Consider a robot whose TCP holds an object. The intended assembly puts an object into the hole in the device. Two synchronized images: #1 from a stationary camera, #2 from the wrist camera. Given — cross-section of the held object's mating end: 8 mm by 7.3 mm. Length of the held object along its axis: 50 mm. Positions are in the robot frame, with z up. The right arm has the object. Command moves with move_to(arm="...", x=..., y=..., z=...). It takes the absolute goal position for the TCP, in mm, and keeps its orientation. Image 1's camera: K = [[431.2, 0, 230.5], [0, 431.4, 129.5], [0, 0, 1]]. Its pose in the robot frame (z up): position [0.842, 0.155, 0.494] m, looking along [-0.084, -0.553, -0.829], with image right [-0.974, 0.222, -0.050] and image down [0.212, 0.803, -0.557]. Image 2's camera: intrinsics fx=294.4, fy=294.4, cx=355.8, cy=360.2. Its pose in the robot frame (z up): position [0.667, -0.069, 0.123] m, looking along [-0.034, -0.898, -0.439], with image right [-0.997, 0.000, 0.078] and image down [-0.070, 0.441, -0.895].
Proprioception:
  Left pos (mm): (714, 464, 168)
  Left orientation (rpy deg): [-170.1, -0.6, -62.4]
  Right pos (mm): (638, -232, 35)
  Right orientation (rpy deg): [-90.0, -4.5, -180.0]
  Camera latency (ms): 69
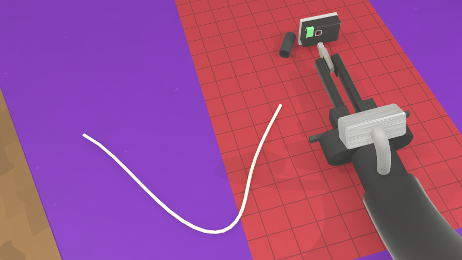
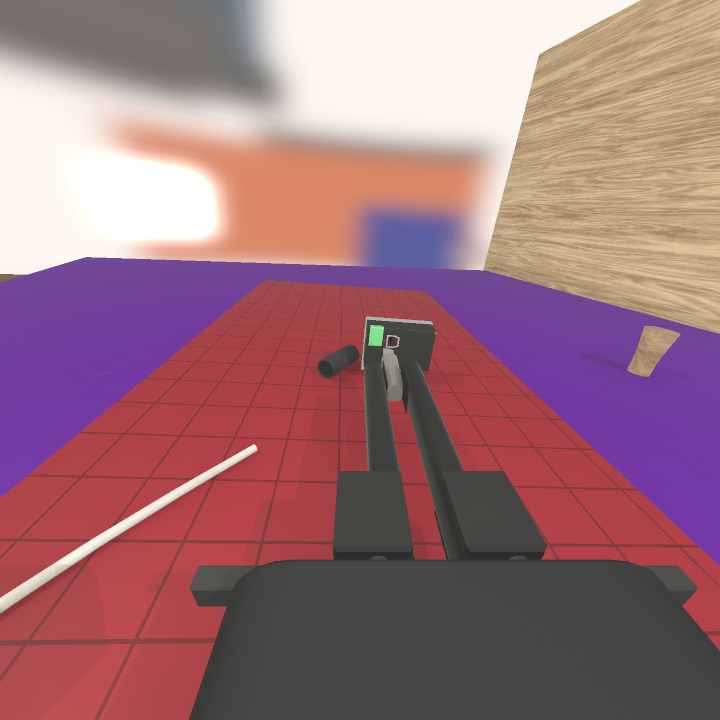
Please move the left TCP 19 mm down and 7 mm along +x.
move_to(arm="left", x=721, y=464, z=149)
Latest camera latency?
69 ms
